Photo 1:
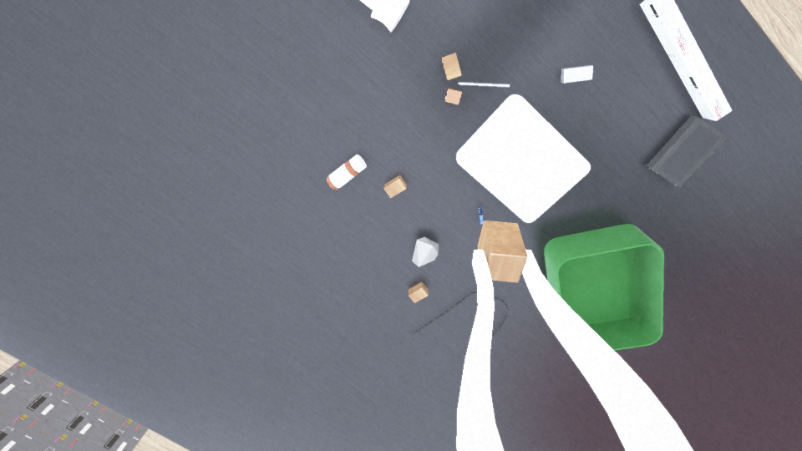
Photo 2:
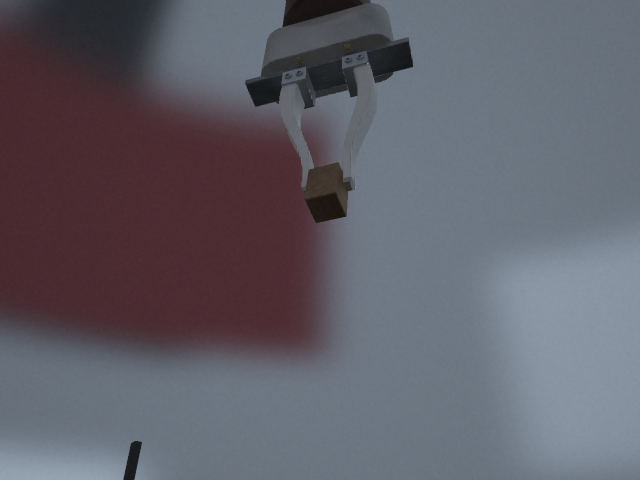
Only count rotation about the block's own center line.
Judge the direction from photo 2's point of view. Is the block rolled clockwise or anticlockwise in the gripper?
anticlockwise
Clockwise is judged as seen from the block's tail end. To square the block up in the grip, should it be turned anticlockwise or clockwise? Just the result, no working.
anticlockwise
